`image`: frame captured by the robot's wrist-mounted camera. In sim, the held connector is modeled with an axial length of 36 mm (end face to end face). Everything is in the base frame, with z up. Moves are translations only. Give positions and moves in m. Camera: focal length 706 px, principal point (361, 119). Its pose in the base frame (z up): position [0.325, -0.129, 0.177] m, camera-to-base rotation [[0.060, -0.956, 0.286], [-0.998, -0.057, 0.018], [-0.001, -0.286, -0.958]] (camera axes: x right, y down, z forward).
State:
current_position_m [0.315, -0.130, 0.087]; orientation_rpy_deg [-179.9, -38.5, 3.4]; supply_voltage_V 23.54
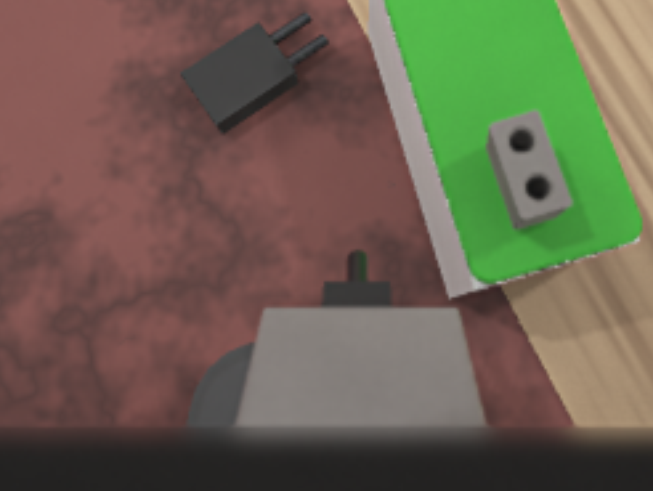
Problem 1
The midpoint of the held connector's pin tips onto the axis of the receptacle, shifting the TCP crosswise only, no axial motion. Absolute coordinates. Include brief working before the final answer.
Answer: Now at [0.315, -0.130, 0.087]
Move by [0.020, -0.026, 0.004]
x: 0.315 + 0.020 = 0.335
y: -0.130 - 0.026 = -0.156
z: 0.087 + 0.004 = 0.091
So: [0.335, -0.156, 0.091]
